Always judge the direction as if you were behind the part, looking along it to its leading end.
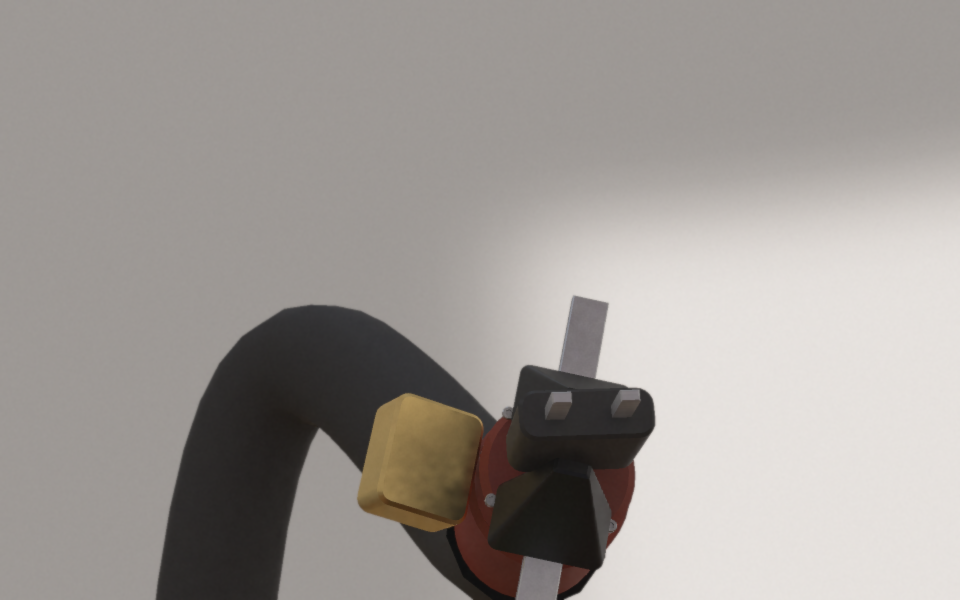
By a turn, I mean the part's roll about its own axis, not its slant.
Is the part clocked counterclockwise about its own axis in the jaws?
No
